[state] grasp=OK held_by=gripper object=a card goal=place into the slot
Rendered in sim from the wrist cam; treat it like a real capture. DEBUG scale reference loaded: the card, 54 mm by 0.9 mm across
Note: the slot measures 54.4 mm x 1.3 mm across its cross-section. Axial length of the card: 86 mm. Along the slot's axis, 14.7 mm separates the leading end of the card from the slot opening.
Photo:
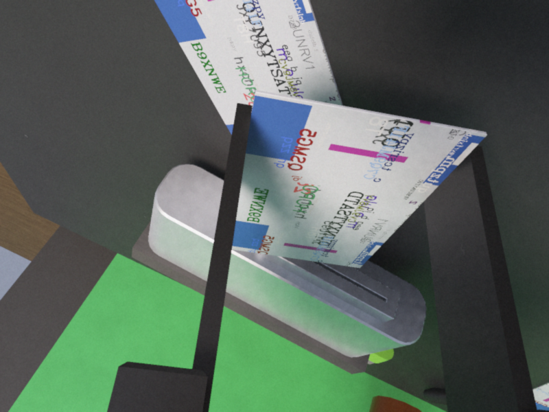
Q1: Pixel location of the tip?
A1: (294, 257)
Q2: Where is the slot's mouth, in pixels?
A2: (334, 271)
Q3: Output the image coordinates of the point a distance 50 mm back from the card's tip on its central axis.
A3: (329, 193)
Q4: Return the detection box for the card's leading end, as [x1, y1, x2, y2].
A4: [229, 247, 356, 267]
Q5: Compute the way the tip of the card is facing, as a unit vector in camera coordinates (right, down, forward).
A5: [-0.16, 0.49, 0.86]
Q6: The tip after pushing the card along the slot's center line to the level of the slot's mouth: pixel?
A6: (282, 268)
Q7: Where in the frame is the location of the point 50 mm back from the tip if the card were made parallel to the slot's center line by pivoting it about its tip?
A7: (352, 205)
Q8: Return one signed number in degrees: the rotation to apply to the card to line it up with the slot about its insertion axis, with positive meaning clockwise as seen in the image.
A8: 18
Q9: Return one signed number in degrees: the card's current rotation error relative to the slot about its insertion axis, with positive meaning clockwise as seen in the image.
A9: -18
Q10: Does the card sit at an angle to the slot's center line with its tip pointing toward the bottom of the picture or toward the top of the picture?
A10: Down
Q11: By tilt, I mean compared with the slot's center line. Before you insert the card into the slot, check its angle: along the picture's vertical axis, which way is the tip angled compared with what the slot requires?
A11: Down
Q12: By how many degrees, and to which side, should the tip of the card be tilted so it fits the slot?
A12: 8° to the left
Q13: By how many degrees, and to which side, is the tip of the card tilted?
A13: 8° to the right
